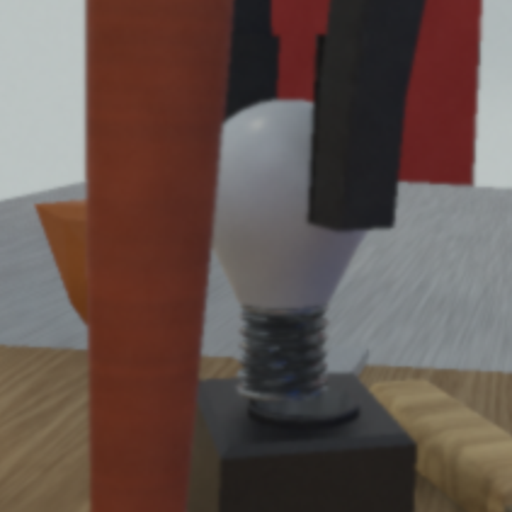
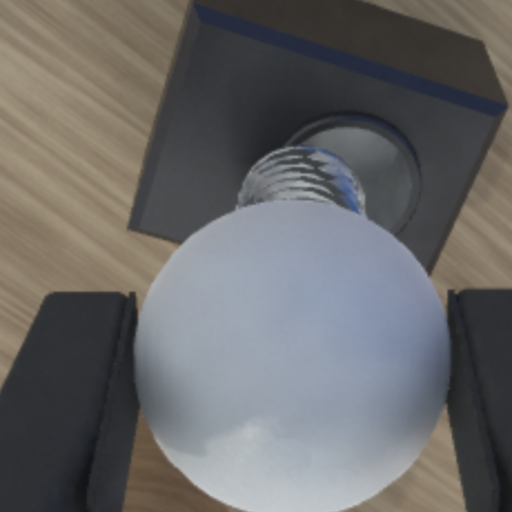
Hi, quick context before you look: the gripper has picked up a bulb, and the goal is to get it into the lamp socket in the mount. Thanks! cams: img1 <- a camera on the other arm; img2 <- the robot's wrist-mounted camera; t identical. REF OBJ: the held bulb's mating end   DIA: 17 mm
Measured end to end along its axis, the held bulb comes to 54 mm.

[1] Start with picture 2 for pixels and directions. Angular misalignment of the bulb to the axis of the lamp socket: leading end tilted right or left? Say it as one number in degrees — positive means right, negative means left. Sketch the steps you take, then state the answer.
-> Leading end at (301, 199)
50 mm back along its center line: (288, 431)
If it were straight, that would be at (307, 431)
The difference has a component of 19.2 px left
At about 10.15 px/mm, that's 19.2 / 10.15 = 1.9 mm
Its rear end leans asin(1.9 / 50) = 2° that way, so its leading end points right
=> 2
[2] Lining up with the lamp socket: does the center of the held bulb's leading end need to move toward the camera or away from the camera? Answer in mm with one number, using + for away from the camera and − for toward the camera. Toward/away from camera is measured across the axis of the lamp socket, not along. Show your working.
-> Picture 2: leading end at (301, 199), lamp socket at (345, 188)
Picture 1: leading end at (282, 391), lamp socket at (304, 400)
Let g be the gap along the axis, d the offset away from picture 2's camera, and s the offset to the right in picture 2
s ≈ -5.9 mm
In picture 2 it looks 0.9 mm out along the axis: 0.45 g + 0.89 d + 0.04 s = 0.9
In picture 1 it looks 1.7 mm out along the axis: 0.96 g - 0.16 d - 0.24 s = 1.7
Solving: g = 0.5 mm, d = 1.0 mm
=> -1.0
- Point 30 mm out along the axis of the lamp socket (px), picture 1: (312, 237)
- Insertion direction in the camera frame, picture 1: [-0.05, 1.00, 0.02]
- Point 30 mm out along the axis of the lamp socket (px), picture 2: (357, 308)
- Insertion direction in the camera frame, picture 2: [-0.01, -0.55, 0.83]
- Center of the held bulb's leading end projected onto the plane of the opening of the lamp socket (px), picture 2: (301, 198)
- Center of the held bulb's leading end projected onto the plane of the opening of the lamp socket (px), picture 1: (282, 393)
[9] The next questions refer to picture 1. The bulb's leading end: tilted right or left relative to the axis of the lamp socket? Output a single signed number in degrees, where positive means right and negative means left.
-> 1
